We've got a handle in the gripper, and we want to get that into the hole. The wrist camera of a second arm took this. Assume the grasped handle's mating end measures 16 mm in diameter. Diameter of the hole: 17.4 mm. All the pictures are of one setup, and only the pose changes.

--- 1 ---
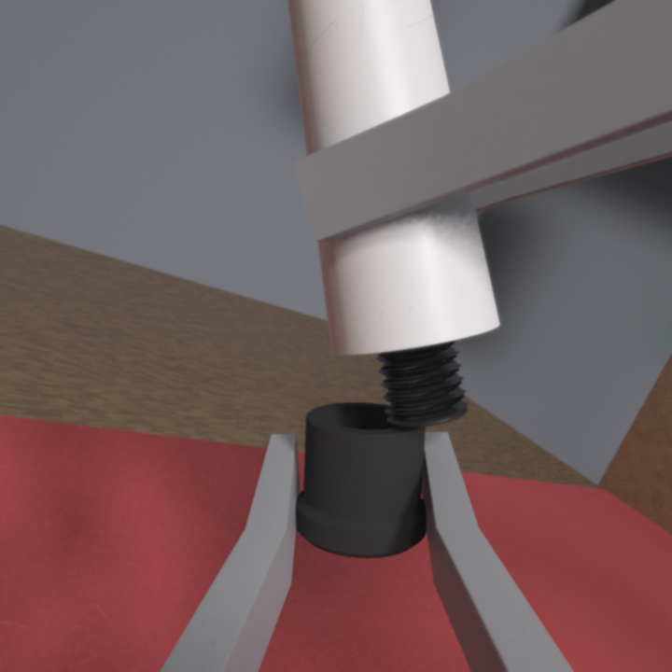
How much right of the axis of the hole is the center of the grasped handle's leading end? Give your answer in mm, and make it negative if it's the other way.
12.0
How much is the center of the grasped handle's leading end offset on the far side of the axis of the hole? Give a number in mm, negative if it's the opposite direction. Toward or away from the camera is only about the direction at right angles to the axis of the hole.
-4.1
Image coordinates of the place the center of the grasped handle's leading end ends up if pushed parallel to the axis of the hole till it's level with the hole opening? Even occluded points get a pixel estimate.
[427, 427]
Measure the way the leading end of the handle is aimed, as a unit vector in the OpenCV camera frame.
[0.18, 0.98, 0.08]

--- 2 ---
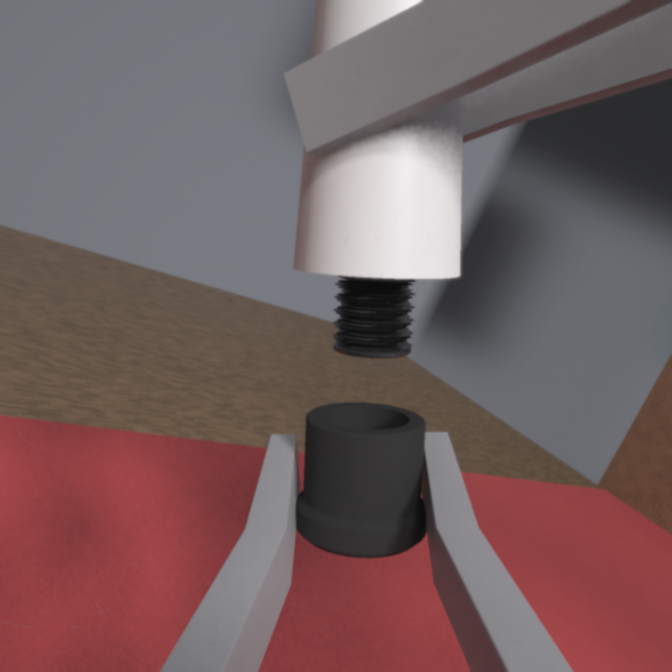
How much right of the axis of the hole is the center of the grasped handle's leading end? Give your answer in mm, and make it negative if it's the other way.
0.5
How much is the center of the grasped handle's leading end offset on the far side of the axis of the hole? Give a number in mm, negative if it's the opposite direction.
-0.1
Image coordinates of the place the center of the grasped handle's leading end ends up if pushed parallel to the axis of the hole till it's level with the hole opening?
[368, 417]
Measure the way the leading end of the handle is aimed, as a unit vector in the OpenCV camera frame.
[-0.04, 0.99, 0.16]

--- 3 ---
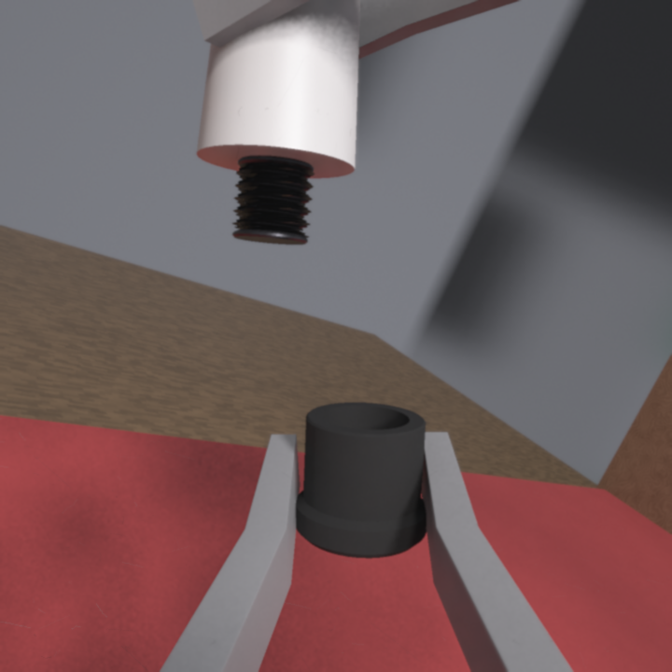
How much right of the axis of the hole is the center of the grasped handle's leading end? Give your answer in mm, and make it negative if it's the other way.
-20.6
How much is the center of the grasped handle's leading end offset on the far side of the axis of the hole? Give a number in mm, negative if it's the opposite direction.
8.7
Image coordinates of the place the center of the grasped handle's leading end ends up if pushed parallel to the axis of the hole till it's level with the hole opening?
[265, 402]
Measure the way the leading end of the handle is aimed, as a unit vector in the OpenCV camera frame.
[-0.08, 1.00, 0.04]

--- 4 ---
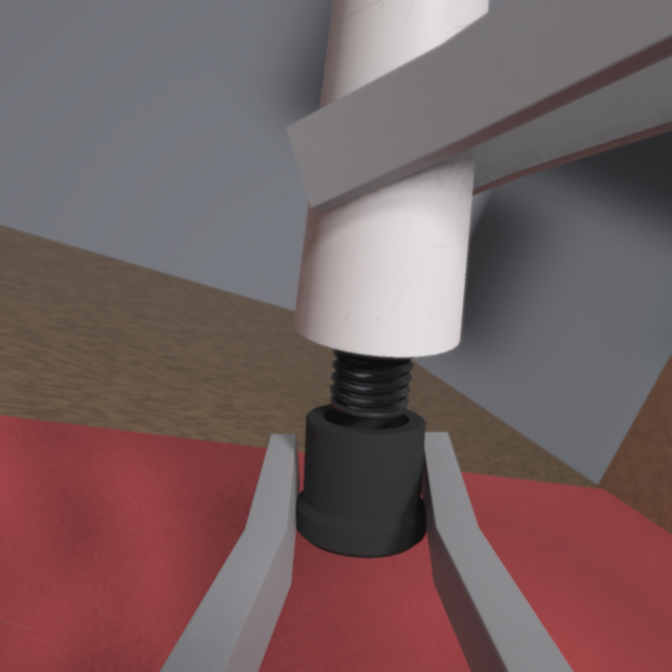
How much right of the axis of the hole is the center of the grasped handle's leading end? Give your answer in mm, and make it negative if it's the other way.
0.4
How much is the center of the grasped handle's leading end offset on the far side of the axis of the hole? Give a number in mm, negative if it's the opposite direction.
0.1
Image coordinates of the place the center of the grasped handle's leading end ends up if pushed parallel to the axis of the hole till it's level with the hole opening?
[367, 416]
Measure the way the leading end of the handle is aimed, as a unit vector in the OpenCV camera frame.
[-0.08, 0.95, 0.30]

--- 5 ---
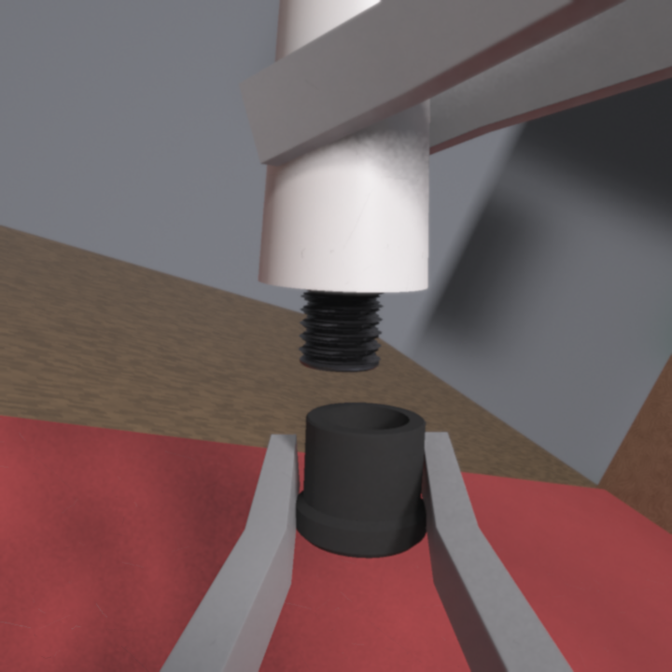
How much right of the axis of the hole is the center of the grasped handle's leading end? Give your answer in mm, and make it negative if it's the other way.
-5.7
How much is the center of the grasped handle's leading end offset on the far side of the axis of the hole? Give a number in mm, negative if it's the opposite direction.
-3.3
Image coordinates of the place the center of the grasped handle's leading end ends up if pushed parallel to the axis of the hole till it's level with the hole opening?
[336, 420]
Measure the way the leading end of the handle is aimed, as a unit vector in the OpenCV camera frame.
[-0.04, 0.99, 0.16]

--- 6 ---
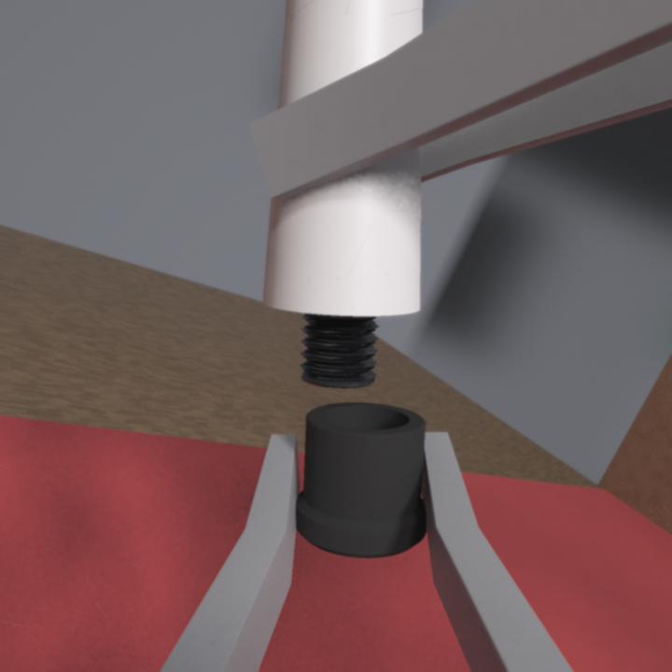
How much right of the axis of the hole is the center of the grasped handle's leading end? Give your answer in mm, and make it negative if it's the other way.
-6.0
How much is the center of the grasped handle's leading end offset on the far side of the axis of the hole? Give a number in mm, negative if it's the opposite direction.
6.1
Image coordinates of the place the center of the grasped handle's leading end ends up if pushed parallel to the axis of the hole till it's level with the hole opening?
[336, 407]
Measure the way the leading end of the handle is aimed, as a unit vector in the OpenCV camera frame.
[-0.04, 0.99, 0.16]

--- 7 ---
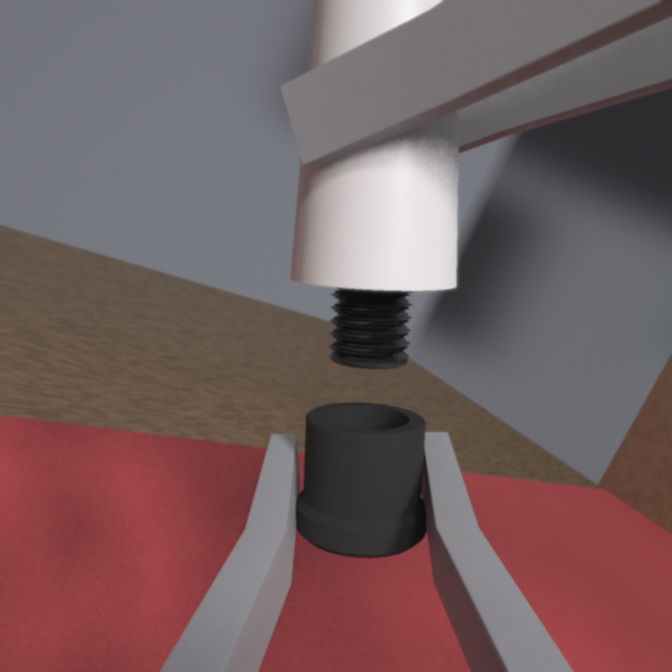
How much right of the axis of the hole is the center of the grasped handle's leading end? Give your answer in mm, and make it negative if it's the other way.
0.0
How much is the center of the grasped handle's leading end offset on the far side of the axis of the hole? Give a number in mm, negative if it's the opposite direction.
0.0
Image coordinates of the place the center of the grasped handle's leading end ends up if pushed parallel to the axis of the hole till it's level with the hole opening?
[365, 417]
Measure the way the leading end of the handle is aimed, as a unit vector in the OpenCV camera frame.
[-0.04, 0.99, 0.16]

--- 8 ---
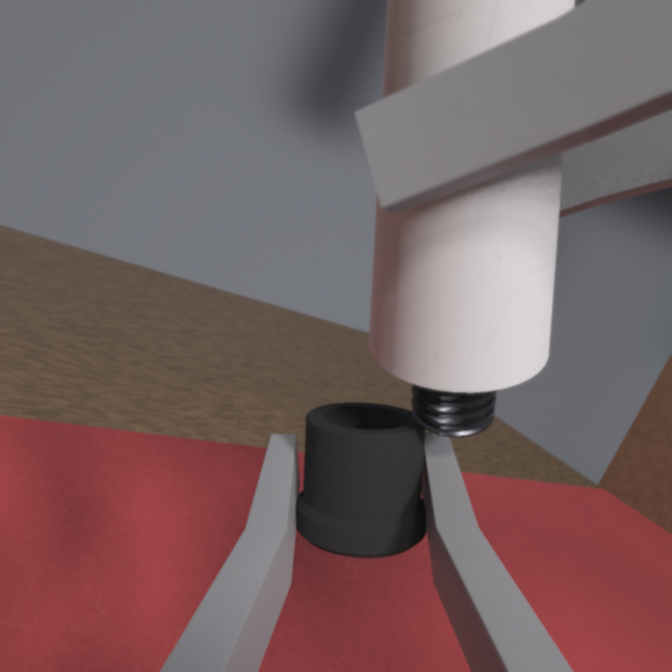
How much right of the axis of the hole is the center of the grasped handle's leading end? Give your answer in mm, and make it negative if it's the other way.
16.7
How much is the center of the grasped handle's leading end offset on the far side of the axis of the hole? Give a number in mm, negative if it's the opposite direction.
-3.3
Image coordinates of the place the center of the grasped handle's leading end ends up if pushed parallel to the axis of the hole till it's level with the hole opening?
[451, 428]
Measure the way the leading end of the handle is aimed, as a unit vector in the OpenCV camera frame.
[0.03, 0.87, 0.48]
